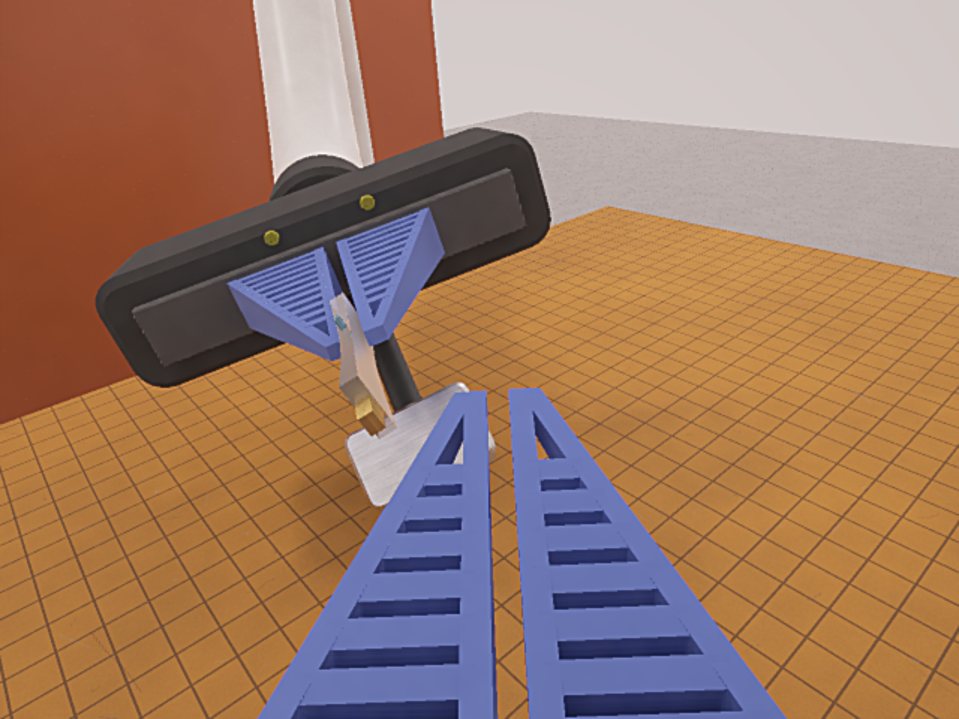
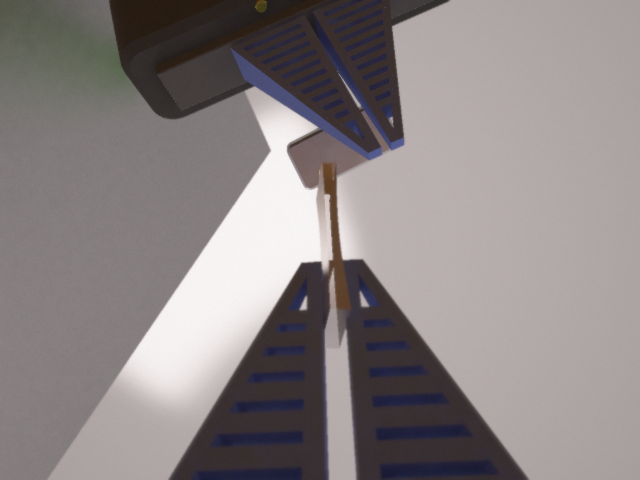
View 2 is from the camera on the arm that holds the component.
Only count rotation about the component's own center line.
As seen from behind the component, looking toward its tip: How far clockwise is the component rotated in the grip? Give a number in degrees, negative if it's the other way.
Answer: 12

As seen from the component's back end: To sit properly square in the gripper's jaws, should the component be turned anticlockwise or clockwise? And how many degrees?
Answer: 12° anticlockwise
